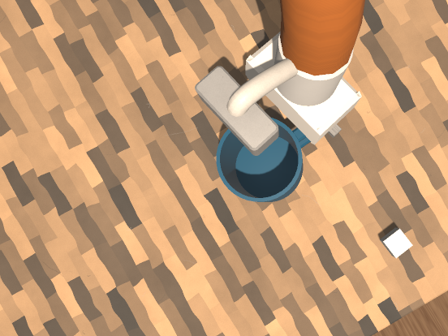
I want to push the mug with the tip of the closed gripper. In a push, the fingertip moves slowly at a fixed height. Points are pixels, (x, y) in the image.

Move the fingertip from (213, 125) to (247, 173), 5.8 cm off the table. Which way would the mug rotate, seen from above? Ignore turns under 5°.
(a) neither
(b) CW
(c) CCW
c
